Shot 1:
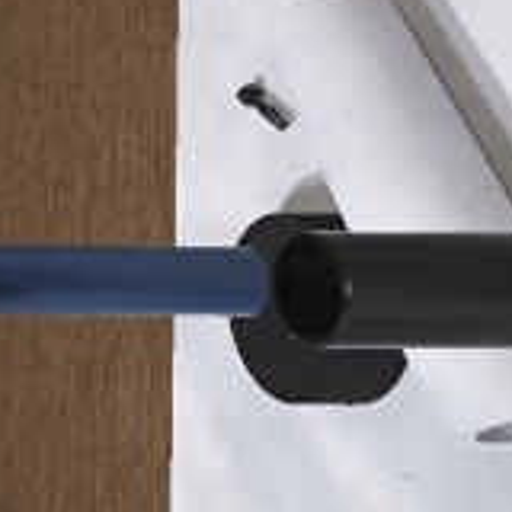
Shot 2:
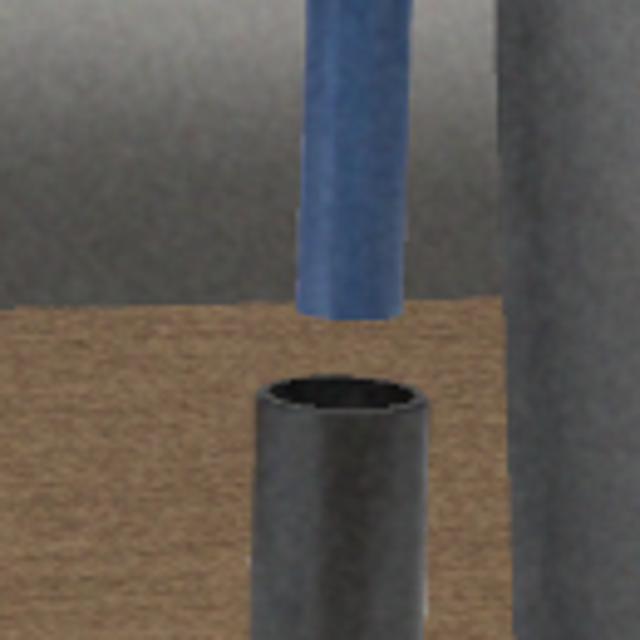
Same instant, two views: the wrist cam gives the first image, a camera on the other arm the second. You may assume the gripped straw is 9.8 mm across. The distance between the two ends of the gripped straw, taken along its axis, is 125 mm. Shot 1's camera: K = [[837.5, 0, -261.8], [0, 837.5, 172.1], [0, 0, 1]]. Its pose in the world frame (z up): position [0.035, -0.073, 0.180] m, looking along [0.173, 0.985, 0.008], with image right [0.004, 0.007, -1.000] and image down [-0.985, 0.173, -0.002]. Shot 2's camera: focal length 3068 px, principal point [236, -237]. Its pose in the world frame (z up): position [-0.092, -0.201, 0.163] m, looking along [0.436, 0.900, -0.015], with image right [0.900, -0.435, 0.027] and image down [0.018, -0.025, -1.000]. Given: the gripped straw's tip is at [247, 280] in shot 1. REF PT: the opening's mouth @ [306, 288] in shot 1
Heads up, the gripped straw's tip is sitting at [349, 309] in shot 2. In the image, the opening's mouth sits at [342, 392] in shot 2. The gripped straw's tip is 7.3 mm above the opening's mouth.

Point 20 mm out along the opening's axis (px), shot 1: [162, 288]
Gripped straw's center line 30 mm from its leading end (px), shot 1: [35, 279]
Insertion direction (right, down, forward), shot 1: [1.00, 0.00, -0.01]
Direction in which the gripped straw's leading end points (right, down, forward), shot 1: [1.00, 0.01, 0.00]
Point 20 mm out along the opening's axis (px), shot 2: [348, 174]
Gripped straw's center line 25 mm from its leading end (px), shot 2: [358, 38]
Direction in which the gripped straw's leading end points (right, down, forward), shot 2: [-0.03, 1.00, 0.02]
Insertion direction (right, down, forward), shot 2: [-0.03, 1.00, 0.02]
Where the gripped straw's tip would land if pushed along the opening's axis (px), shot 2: [346, 389]
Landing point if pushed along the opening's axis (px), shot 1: [299, 281]

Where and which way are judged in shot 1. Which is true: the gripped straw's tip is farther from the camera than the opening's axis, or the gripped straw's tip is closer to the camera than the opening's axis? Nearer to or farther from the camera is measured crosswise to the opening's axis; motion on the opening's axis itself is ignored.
Farther

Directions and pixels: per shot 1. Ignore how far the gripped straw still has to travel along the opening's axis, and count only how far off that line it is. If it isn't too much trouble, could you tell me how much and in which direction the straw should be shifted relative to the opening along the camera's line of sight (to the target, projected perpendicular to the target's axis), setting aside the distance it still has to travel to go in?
1.3 mm toward the camera

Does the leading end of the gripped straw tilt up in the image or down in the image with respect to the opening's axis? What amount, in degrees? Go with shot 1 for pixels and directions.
0°

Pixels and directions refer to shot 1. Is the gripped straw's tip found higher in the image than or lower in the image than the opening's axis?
Higher

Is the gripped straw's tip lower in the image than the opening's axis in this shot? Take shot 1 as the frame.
No

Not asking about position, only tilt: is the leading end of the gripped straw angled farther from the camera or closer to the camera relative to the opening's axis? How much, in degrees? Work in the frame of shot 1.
0°
